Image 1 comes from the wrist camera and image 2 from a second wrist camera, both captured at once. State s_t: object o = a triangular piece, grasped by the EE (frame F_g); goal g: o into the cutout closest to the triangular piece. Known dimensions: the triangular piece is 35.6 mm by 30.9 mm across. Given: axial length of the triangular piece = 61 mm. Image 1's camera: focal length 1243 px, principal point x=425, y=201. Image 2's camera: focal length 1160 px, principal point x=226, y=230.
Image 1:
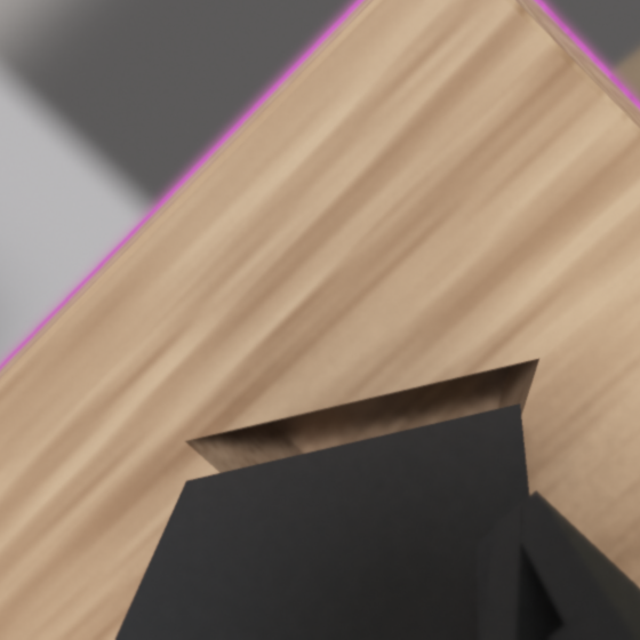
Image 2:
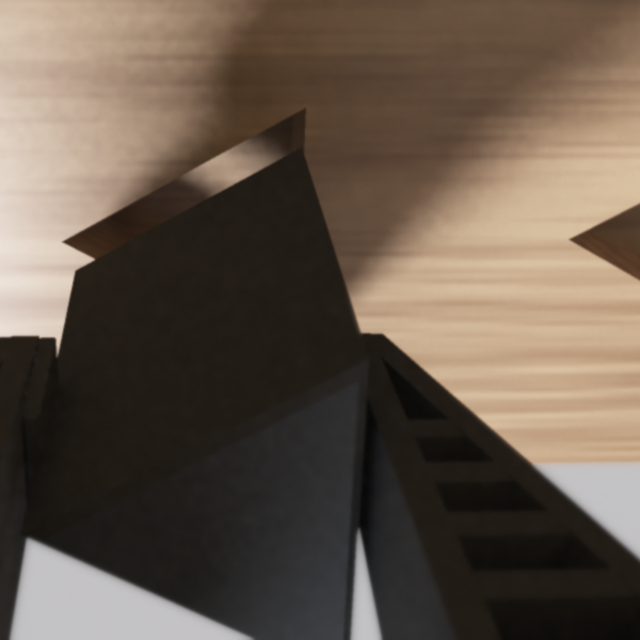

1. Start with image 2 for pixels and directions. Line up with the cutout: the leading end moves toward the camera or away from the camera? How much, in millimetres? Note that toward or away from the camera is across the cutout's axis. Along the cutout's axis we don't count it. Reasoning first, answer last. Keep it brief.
Image 2: leading end at x=223, y=266, cutout at x=221, y=241
Image 1: leading end at x=378, y=525, cutout at x=387, y=493
Let g be the gap along the axis, d the offset away from image 2's camera, and s the offset to the right in image 2
s ≈ 0.0 mm
In image 2 it looks 3.6 mm out along the axis: 0.38 g + 0.92 d = 3.6
In image 1 it looks 3.3 mm out along the axis: 0.48 g - 0.48 d + 0.74 s = 3.3
Solving: g = 7.6 mm, d = 0.8 mm
Final answer: toward, 0.8 mm
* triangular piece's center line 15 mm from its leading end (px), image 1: x=367, y=607
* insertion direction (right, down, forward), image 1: [0.03, -0.26, 0.96]
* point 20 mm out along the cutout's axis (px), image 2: x=226, y=300
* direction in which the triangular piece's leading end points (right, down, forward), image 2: [-0.04, -0.37, 0.93]
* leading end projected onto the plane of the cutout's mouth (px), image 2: x=221, y=245
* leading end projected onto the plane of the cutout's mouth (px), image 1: x=383, y=489
